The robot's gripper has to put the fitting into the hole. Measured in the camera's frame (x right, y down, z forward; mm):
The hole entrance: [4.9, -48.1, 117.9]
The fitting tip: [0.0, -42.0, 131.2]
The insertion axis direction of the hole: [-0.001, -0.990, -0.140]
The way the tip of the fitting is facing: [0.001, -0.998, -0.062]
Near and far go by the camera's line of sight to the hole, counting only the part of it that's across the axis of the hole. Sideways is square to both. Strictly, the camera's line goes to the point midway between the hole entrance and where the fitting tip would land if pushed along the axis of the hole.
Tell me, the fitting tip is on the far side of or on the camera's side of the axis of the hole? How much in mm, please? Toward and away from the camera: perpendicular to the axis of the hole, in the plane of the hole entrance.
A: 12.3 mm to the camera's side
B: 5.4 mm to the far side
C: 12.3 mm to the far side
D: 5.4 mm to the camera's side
C
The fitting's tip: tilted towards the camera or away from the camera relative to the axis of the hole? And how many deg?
away, 5 degrees
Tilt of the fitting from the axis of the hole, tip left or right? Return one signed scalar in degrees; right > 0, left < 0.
0
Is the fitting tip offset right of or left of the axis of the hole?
left
